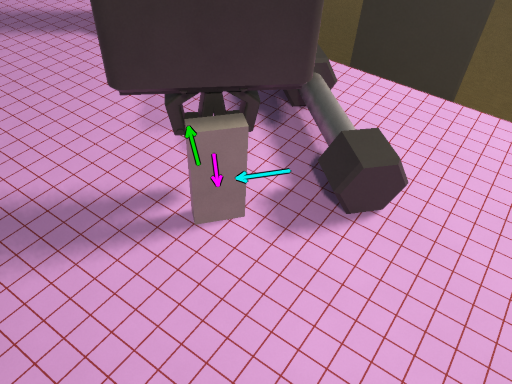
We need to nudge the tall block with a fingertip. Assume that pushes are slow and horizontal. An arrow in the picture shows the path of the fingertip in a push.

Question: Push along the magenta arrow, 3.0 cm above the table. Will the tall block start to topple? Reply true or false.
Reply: true
